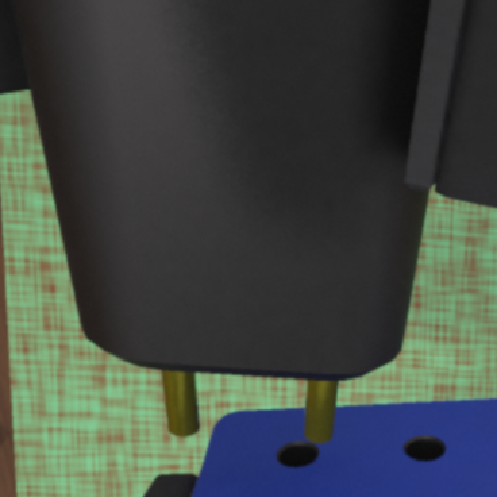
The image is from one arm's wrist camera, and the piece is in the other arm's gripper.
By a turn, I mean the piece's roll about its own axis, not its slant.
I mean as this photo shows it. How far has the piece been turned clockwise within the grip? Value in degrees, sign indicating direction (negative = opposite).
-21
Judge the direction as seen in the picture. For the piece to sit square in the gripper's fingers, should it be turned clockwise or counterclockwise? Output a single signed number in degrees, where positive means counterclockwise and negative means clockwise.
-21
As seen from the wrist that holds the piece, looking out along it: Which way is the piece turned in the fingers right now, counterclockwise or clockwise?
counterclockwise
